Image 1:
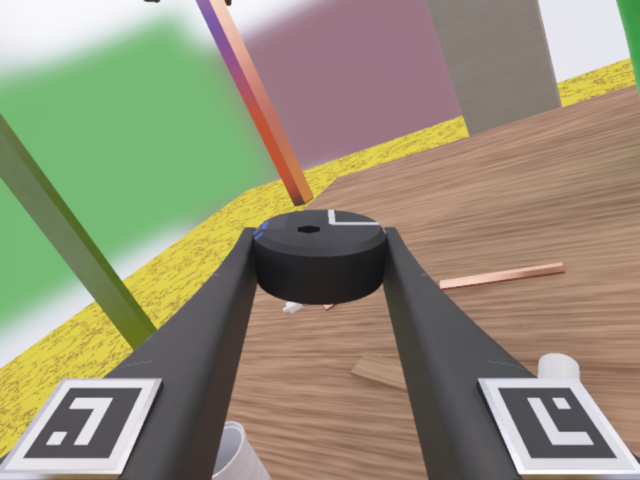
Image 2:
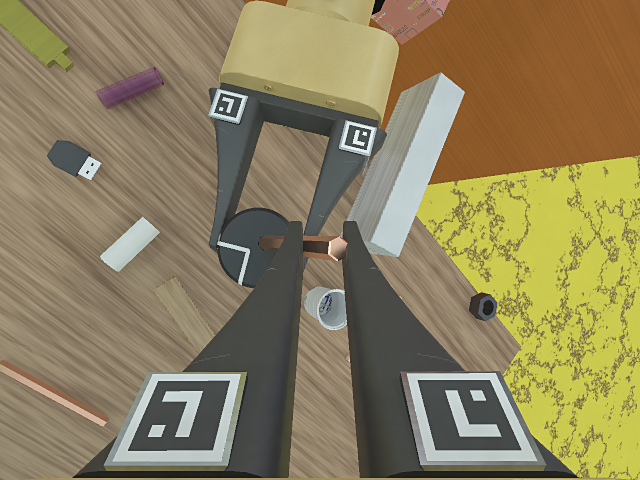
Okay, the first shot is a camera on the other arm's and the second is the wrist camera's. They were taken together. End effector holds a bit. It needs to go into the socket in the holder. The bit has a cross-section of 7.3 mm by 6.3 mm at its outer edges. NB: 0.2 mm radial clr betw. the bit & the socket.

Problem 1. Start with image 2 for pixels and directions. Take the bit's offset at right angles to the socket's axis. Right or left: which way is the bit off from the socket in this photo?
It's off to the right.
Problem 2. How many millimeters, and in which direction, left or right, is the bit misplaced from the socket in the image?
1.2 mm, right
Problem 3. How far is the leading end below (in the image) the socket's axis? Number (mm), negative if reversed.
0.4
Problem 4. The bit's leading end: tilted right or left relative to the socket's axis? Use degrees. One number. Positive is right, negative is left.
-23
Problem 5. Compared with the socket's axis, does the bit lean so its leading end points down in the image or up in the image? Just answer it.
up
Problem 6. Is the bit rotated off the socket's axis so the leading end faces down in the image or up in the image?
up
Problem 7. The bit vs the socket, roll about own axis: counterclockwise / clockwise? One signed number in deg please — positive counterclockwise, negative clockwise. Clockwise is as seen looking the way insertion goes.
9
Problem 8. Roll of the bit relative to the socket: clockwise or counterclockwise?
counterclockwise
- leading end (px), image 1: [304, 201]
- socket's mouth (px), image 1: [308, 229]
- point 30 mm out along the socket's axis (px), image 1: [307, 125]
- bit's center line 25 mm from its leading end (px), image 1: [266, 120]
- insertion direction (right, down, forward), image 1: [0.00, 0.94, 0.34]
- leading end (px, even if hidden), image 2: [265, 242]
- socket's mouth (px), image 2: [265, 242]
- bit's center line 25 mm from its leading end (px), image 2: [280, 244]
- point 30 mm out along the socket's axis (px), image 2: [254, 239]
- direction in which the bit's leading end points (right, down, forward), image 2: [-0.39, -0.02, 0.92]
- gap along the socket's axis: 8.6 mm
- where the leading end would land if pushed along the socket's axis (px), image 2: [267, 243]
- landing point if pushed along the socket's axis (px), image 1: [304, 229]
